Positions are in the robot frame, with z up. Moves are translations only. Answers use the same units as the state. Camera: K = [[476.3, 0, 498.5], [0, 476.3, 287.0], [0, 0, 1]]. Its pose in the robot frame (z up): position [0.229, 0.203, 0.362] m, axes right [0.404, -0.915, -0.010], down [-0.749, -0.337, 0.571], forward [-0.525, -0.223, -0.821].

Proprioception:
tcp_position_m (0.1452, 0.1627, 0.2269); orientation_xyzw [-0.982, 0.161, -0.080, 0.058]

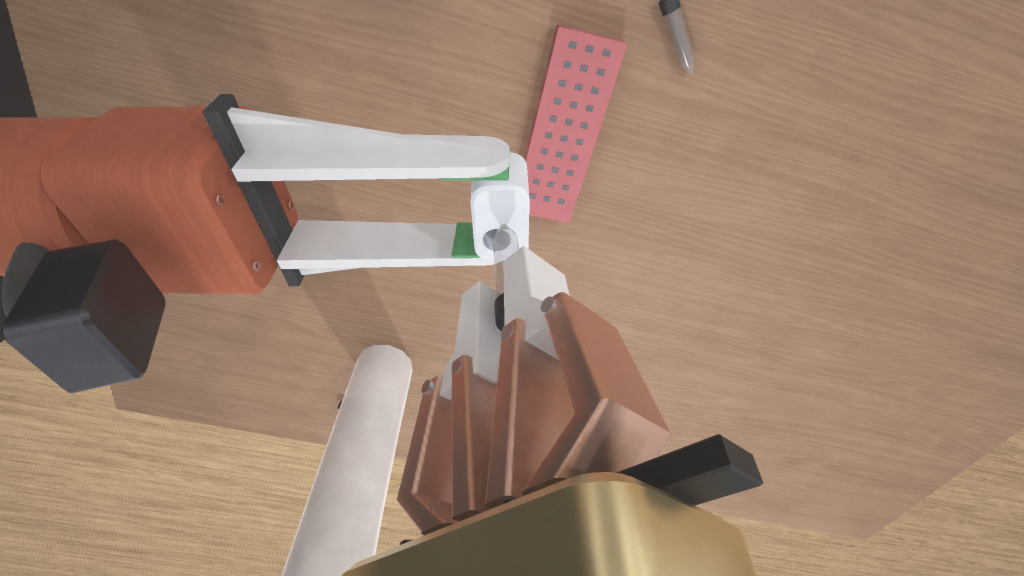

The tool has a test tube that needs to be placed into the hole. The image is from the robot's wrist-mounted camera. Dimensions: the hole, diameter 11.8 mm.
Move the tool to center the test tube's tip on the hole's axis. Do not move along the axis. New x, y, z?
(0.1374, 0.1623, 0.2255)

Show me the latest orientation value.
[-0.982, 0.161, -0.080, 0.058]
